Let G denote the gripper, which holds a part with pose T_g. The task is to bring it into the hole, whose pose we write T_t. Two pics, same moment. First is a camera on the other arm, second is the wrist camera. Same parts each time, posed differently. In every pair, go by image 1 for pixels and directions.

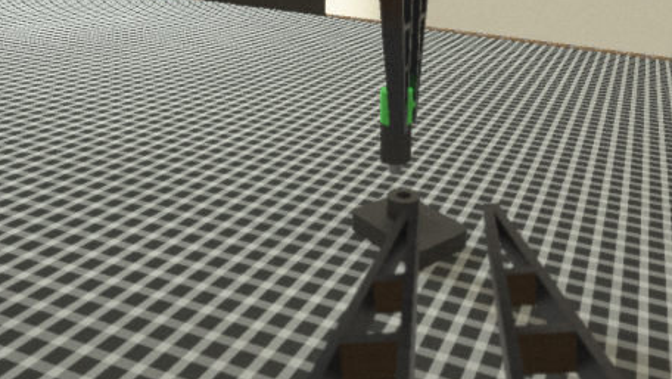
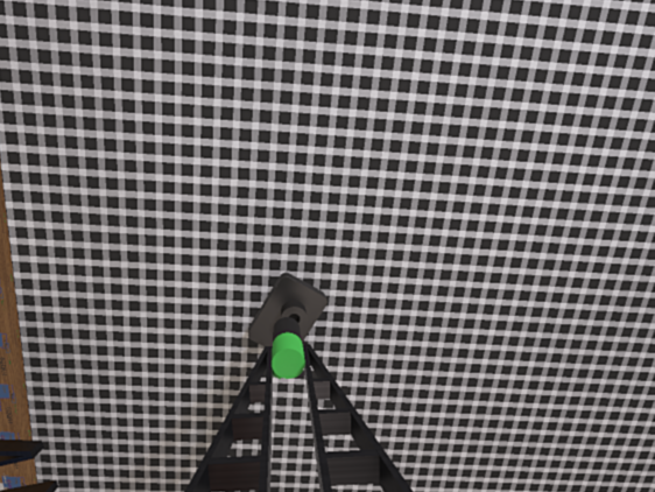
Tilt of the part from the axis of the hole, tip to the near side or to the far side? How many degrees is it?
0°
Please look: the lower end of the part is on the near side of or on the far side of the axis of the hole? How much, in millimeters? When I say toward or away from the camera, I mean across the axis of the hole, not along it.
Near side, 3.5 mm

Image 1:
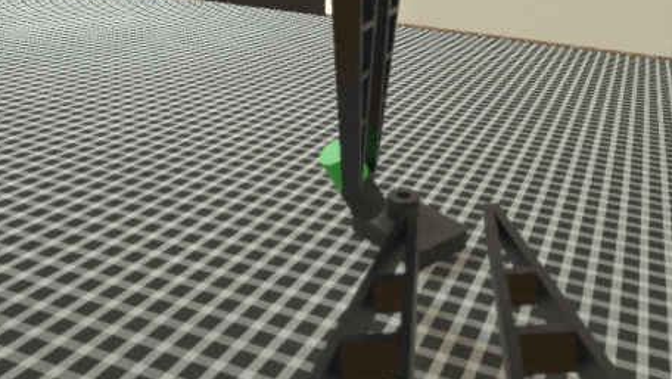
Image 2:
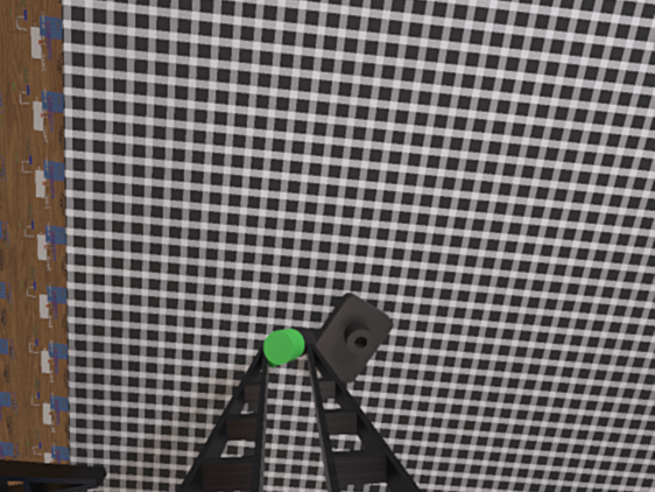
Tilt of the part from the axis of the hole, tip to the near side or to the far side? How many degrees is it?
Far side, 19°
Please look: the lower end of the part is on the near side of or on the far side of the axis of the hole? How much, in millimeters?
Near side, 25.4 mm

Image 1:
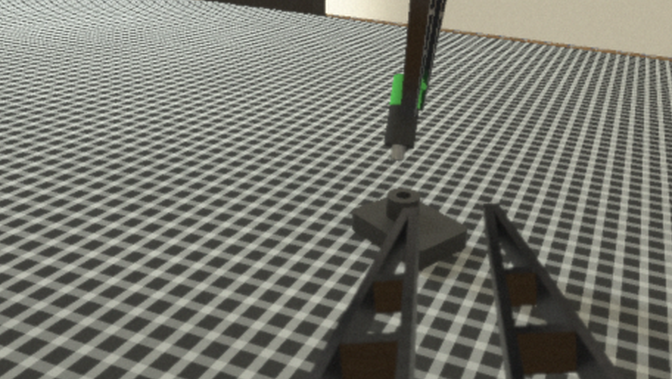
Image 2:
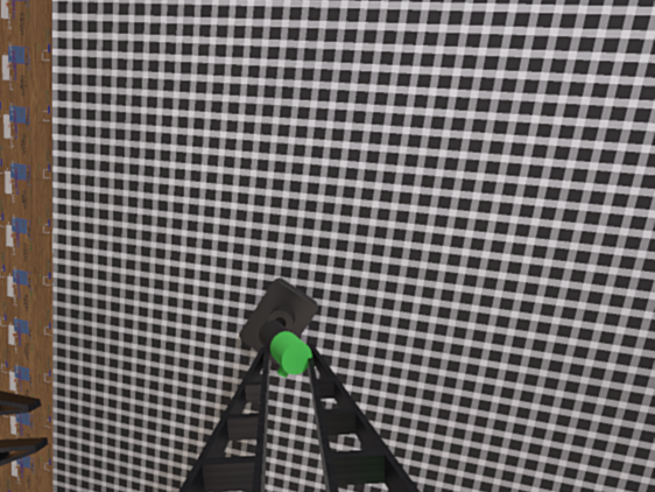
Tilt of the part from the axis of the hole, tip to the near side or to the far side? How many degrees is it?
Near side, 32°
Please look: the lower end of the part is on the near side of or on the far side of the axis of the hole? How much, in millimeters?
Near side, 2.7 mm

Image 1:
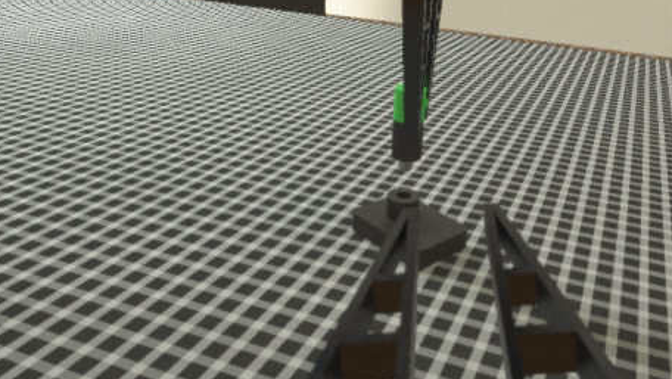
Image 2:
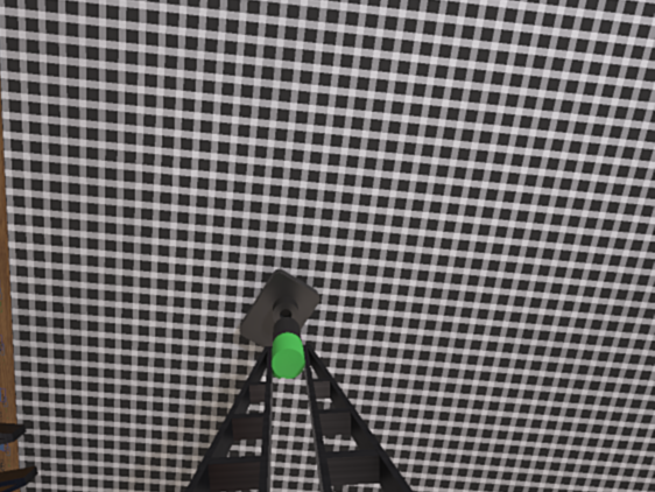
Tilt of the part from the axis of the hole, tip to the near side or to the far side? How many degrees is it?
0°
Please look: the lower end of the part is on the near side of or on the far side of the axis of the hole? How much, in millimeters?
0.0 mm

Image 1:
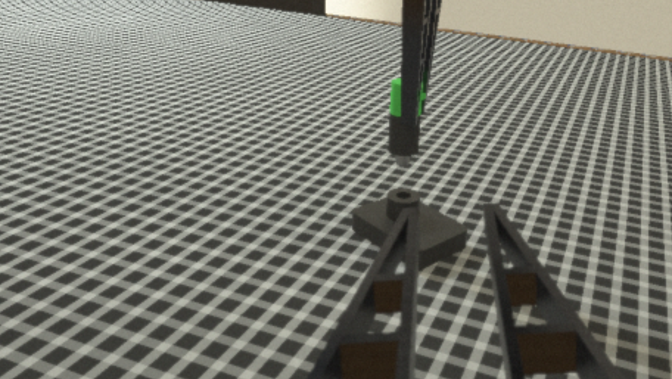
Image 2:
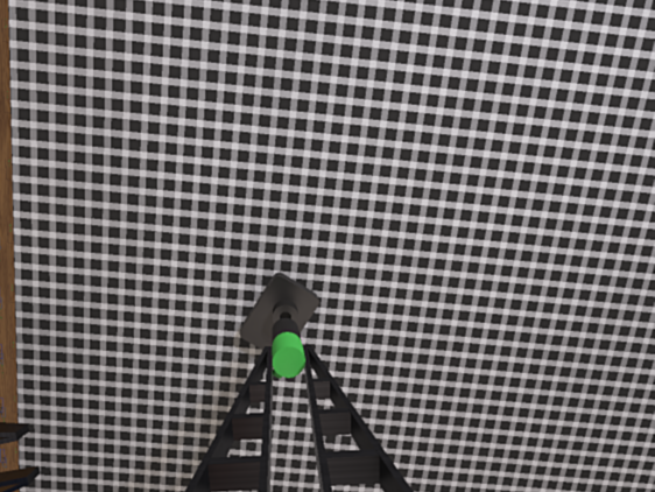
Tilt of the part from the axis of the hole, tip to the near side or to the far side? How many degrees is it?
Near side, 2°
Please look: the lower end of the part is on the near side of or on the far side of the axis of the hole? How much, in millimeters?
Near side, 0.3 mm

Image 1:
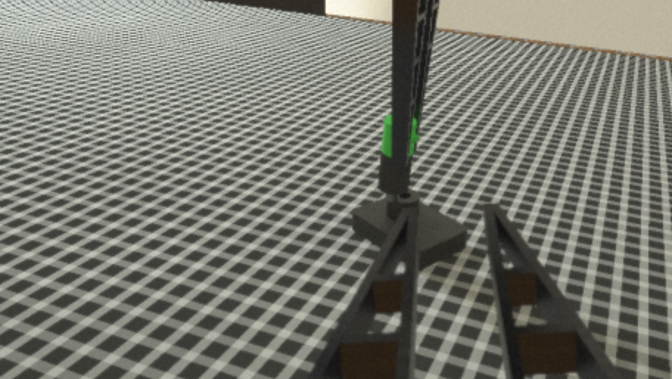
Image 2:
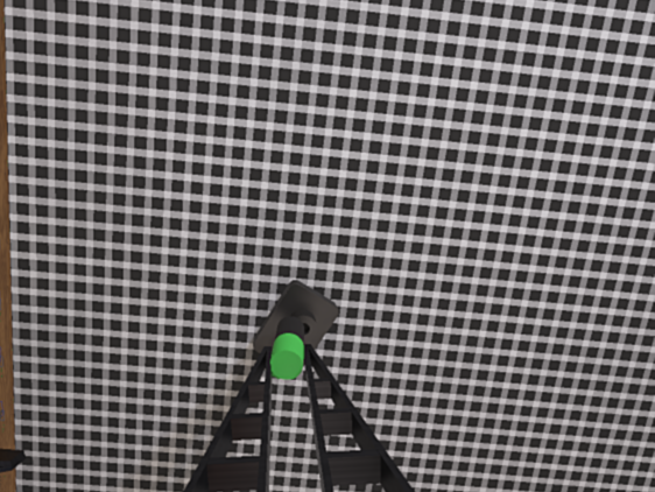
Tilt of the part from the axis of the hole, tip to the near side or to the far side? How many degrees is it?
Far side, 6°
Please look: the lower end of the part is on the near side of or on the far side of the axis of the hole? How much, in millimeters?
Near side, 4.9 mm
